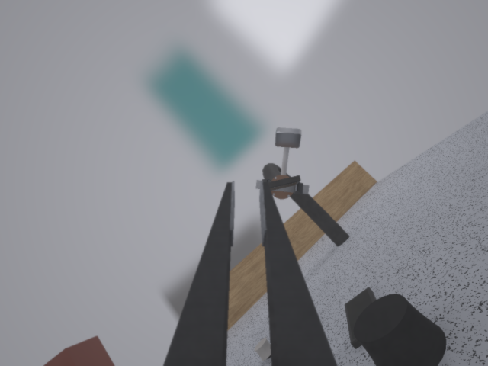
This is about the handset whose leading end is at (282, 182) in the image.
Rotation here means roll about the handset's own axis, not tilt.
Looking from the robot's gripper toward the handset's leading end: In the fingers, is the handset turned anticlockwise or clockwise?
clockwise

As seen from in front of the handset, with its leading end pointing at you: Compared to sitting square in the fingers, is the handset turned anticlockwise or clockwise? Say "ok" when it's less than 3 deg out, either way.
anticlockwise
